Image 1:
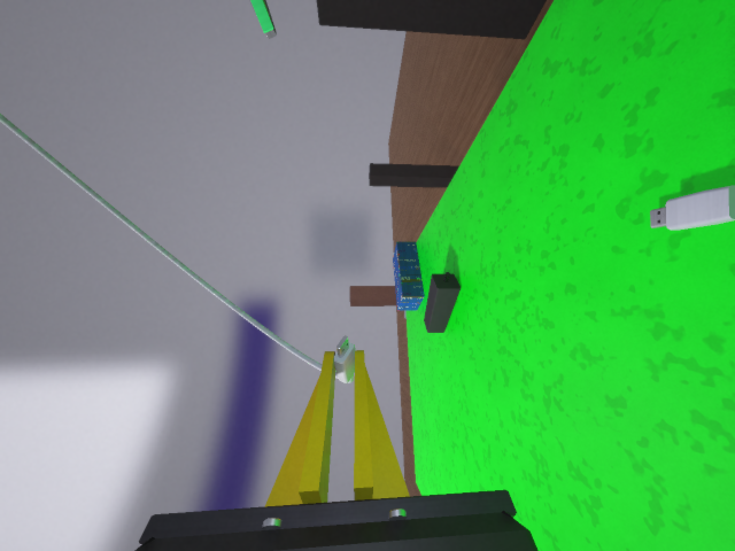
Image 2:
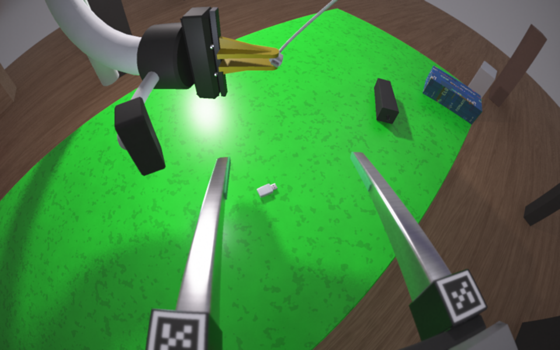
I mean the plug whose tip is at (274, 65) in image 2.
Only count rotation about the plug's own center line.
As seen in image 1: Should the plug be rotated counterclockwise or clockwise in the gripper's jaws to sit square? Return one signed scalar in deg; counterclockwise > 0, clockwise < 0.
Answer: 28.6
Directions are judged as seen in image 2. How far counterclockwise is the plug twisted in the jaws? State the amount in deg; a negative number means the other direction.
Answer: -28.6
